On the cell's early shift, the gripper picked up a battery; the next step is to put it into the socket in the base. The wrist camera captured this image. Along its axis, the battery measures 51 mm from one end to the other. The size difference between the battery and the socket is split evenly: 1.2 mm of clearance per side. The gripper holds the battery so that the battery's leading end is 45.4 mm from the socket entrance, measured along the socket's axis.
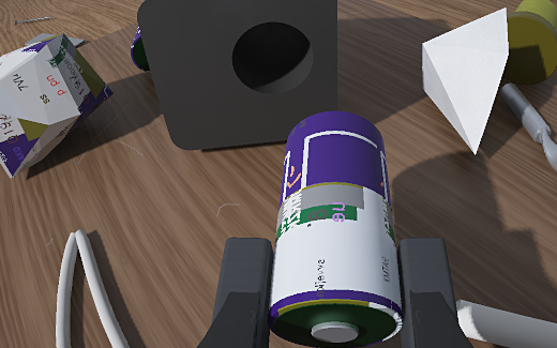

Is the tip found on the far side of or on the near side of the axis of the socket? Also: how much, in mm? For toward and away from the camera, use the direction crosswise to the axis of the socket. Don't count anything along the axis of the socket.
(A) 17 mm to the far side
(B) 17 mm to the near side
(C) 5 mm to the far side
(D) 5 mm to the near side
C

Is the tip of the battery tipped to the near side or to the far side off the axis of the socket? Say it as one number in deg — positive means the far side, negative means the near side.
-3

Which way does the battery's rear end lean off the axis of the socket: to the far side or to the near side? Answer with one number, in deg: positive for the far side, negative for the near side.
3

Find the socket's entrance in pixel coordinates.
(272, 59)

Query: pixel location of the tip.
(335, 148)

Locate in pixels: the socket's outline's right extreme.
(313, 53)

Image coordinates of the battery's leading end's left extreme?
(287, 150)

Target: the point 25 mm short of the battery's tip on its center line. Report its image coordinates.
(335, 224)

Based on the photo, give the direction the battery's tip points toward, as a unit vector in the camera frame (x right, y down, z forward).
[0.00, -0.73, 0.69]

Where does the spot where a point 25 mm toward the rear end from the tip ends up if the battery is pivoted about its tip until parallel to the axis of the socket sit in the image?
(351, 220)

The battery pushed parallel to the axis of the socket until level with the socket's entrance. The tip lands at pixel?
(317, 66)

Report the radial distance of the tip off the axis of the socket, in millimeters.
16
